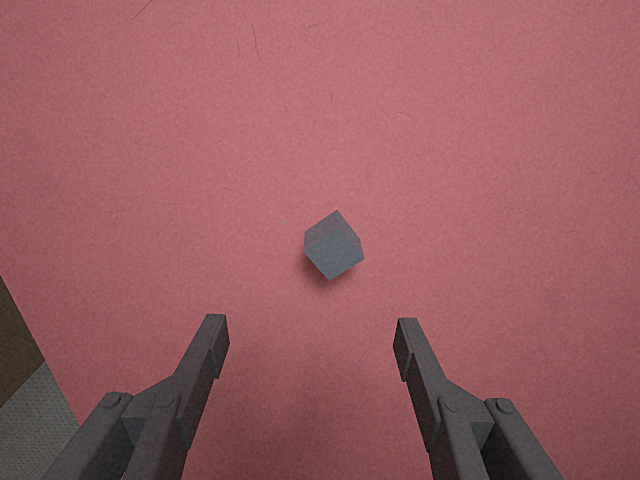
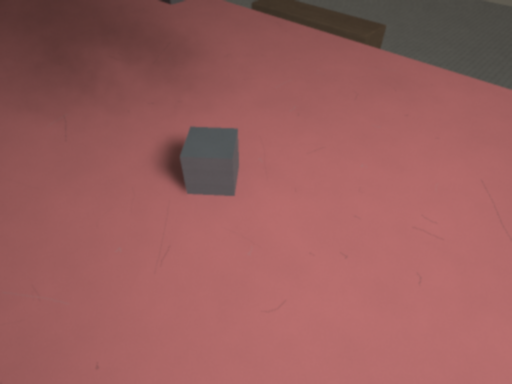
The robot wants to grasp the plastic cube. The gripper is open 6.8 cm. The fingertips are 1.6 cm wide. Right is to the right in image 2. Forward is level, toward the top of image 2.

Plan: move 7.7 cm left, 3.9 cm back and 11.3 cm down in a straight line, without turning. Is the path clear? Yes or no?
No
